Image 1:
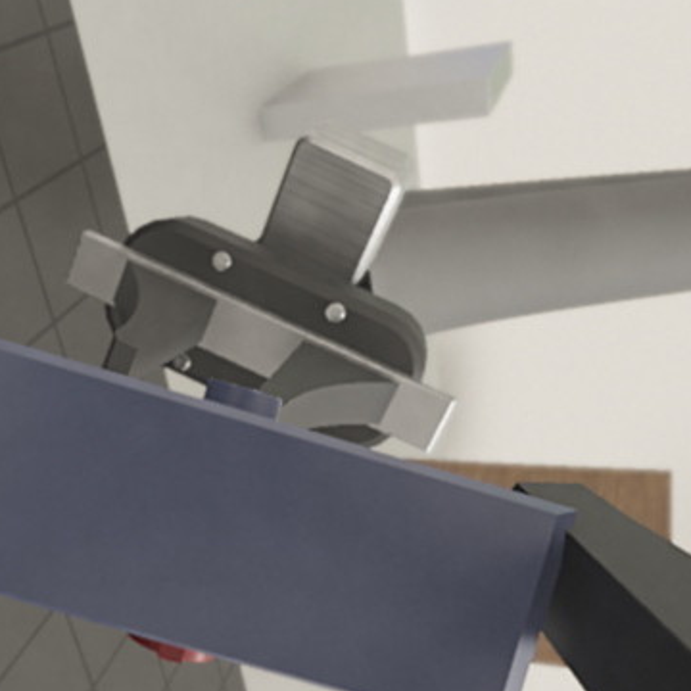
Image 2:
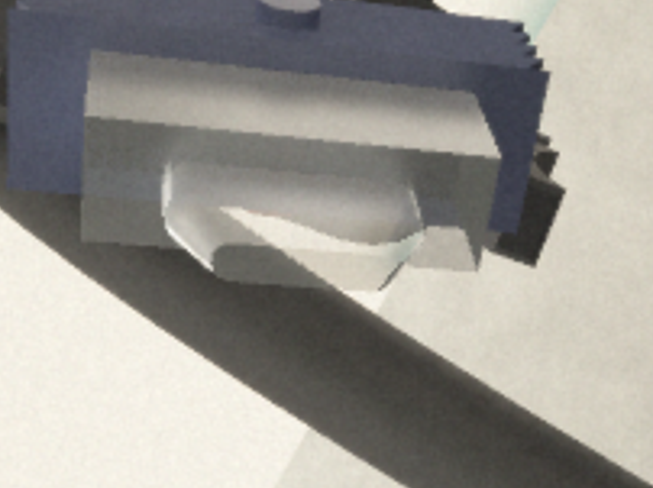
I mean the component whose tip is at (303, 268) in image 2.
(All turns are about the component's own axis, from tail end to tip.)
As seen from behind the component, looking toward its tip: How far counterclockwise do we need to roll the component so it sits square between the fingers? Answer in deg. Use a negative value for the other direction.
+15
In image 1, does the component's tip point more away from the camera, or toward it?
away
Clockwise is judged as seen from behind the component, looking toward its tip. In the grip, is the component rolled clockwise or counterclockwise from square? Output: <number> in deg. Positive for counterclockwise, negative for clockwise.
-15
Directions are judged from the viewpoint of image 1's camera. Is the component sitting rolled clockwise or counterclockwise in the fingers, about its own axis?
clockwise
